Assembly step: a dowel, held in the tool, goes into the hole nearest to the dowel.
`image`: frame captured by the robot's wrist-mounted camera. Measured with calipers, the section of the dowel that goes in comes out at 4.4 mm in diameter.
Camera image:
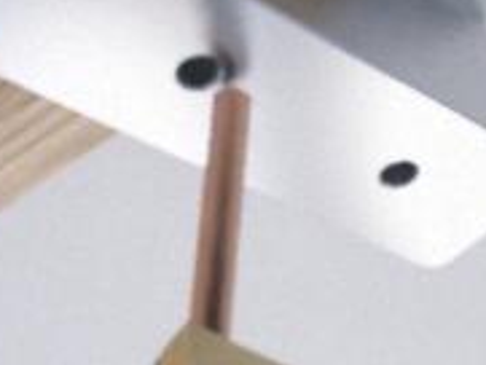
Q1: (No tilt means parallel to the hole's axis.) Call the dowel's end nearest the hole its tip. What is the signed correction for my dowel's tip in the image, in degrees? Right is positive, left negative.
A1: -13°
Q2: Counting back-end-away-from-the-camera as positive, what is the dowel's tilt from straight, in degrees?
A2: 16 degrees
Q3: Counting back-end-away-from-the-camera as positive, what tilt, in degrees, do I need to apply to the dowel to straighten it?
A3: -16 degrees
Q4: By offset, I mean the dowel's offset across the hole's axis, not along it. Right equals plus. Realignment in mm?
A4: -3.2 mm
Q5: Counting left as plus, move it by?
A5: 3.2 mm
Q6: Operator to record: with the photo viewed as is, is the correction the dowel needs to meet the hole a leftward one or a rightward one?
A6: Leftward
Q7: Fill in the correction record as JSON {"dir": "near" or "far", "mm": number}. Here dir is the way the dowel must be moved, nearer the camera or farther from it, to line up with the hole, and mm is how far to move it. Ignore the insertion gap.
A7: {"dir": "near", "mm": 2.3}
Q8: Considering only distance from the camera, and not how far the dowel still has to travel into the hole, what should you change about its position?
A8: Move it closer to the camera
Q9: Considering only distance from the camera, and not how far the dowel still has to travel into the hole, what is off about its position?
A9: It is too far from the camera
